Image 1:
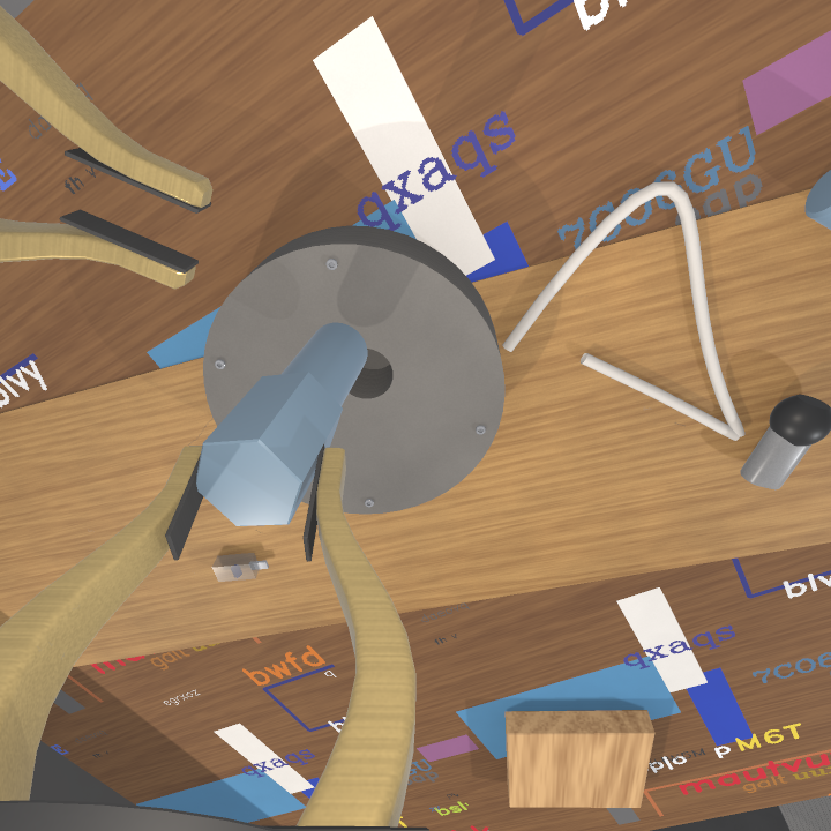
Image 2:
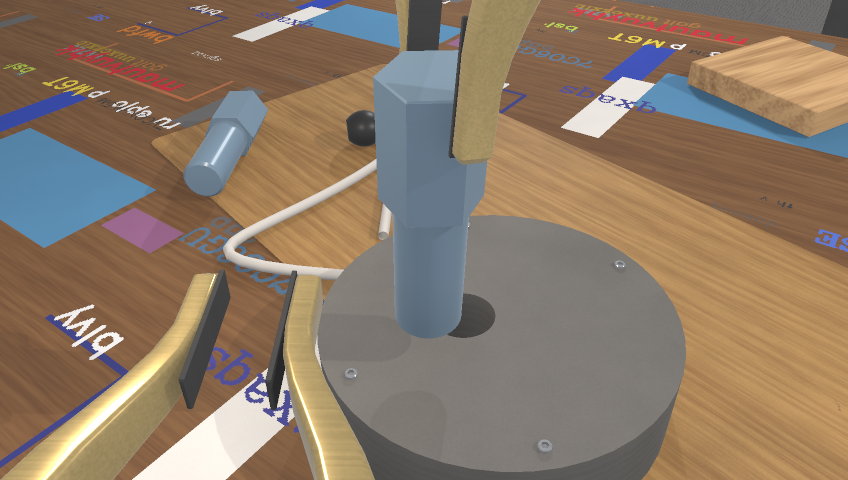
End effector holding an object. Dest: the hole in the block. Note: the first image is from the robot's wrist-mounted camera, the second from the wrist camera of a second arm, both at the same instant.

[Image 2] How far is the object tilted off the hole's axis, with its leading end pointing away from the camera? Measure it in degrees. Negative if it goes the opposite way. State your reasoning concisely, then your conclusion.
If it were straight, the object would be seen about 47° from end-on
It's seen about 41° from end-on
Its back end leans 47 - 41 = 6° nearer to the camera, so its leading end points further from the camera
So: 6

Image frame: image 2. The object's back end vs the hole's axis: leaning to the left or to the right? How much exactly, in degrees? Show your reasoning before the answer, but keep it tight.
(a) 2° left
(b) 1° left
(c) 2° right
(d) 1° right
Leading end at [428, 315]
50 mm back along its center line: [431, 203]
If it were straight, that would be at [424, 194]
The difference has a component of 6.8 px to the right
At about 3.32 px/mm, that's 6.8 / 3.32 = 2.0 mm
Its back end leans asin(2.0 / 50) = 2° that way, so its leading end points to the left
So: c

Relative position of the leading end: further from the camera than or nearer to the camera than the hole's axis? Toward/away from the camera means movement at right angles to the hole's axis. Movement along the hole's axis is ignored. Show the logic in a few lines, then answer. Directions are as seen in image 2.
Image 2: leading end at [428, 315], hole at [462, 314]
Image 1: leading end at [340, 348], hole at [365, 374]
Let g be the gap along the axis, d the offset away from image 2's camera, and s the offset to the right in image 2
s ≈ -12.6 mm
In image 2 it looks -0.5 mm out along the axis: 0.73 g + 0.68 d + 0.02 s = -0.5
In image 1 it looks -12.2 mm across the axis (right is positive): 0.99 d - 0.15 s = -12.2
Solving: g = 12.9 mm, d = -14.2 mm
So: Nearer
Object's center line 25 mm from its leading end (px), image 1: [322, 375]
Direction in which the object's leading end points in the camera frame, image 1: [0.17, -0.49, 0.85]
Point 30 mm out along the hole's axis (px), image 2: [463, 251]
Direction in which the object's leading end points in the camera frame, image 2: [-0.01, 0.74, 0.67]
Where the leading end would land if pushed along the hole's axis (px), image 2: [428, 341]
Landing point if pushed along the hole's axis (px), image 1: [345, 336]

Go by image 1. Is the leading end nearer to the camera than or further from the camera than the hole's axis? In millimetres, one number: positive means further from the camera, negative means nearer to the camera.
-13.8

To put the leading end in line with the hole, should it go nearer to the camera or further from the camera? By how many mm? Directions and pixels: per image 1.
13.8 mm further
